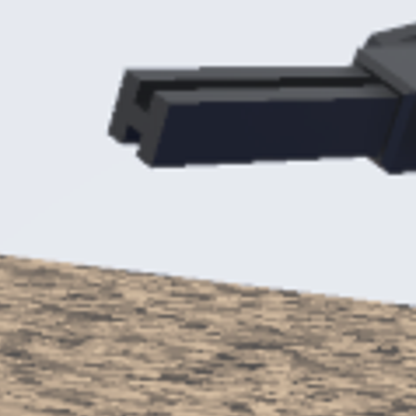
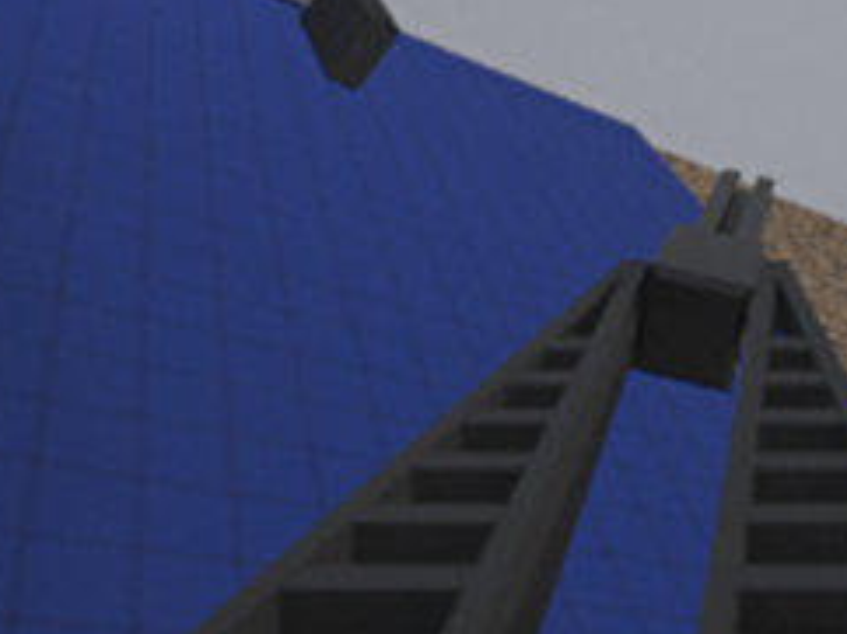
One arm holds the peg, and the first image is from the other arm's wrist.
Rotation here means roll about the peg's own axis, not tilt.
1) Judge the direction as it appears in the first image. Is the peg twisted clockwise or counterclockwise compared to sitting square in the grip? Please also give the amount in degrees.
Counterclockwise, 12°
